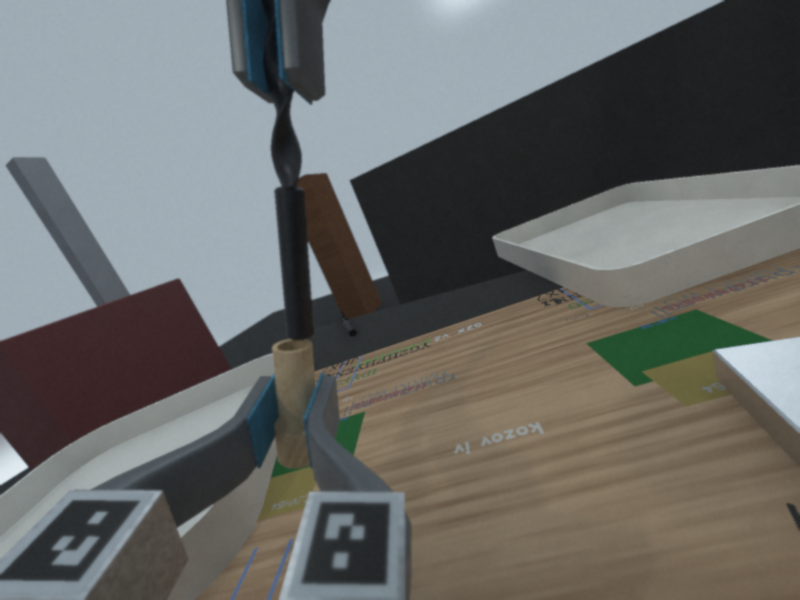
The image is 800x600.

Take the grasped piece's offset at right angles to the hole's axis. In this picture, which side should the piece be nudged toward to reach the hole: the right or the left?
It should be nudged toward the left.

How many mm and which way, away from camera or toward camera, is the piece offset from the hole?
2 mm away from the camera.

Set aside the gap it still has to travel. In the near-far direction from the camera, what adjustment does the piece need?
Move it nearer the camera.
